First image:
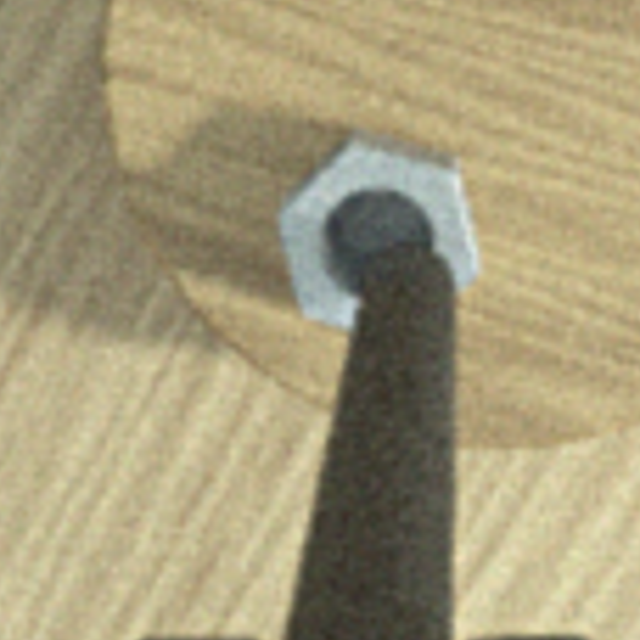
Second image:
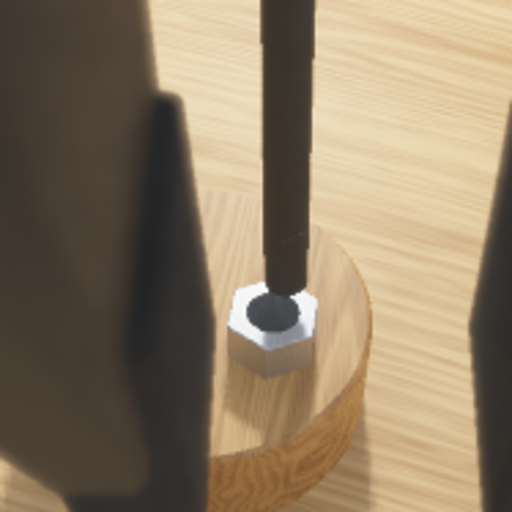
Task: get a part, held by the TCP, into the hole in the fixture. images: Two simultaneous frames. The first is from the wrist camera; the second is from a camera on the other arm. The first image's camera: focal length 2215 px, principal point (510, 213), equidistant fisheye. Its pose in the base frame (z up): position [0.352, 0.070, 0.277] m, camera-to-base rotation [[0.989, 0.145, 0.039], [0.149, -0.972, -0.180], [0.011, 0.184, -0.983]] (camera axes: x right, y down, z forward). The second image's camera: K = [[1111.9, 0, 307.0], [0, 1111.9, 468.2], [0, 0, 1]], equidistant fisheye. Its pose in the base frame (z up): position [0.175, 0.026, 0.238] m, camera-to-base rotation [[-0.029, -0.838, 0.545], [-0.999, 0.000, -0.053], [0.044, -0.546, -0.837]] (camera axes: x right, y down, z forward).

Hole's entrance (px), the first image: (377, 245)
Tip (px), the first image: (408, 289)
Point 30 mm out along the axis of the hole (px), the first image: (362, 307)
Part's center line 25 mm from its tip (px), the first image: (403, 340)
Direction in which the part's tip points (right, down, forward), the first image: [-0.02, -0.16, 0.99]
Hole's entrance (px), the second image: (273, 312)
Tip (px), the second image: (285, 280)
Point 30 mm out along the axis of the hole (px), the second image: (276, 220)
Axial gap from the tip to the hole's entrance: 6.5 mm
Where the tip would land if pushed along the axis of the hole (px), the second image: (285, 299)
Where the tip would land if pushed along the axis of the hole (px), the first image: (410, 276)
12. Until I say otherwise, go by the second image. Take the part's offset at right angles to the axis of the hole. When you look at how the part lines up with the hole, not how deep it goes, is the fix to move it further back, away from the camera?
No
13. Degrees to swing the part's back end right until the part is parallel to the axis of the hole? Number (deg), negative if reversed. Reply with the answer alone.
+1
